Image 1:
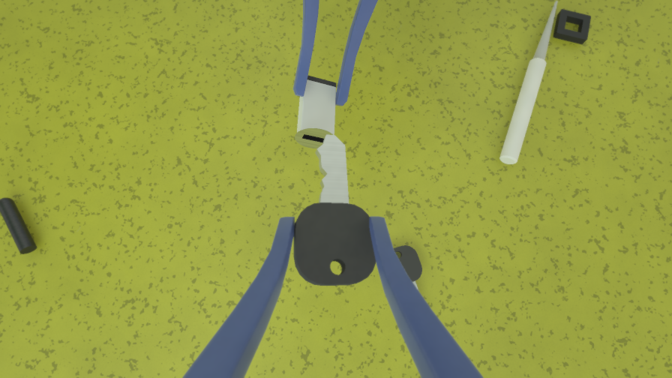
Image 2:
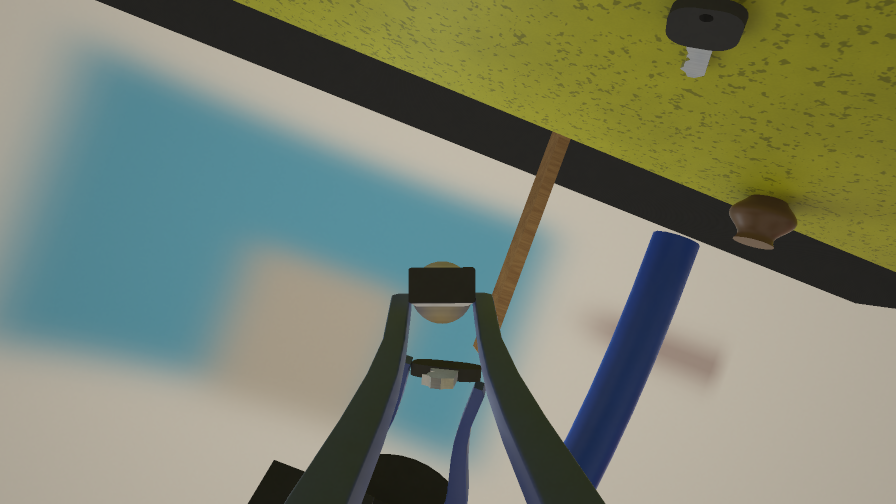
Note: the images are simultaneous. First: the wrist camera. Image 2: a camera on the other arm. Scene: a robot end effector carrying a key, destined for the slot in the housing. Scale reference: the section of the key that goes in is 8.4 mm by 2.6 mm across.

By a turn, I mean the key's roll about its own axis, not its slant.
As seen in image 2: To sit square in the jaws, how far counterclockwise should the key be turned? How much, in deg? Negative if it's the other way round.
-14
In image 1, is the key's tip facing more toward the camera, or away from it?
away
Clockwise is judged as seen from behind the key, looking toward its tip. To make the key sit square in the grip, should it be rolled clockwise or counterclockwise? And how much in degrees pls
14 degrees counterclockwise
